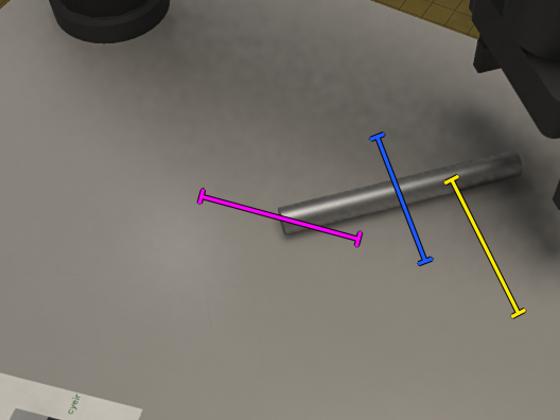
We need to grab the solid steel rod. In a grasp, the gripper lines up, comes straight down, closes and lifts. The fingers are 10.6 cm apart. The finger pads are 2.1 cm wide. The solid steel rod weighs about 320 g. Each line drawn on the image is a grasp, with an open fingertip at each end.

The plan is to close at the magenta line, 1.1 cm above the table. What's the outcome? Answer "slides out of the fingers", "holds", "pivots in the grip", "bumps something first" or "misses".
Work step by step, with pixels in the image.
Open fingertips: (201, 196) and (358, 239)
Way in: clear.
The fingers overlap it by 0.7 cm from their tips.
They meet a corner or a slope.
That's too steep for friction to hold.
Answer: slides out of the fingers
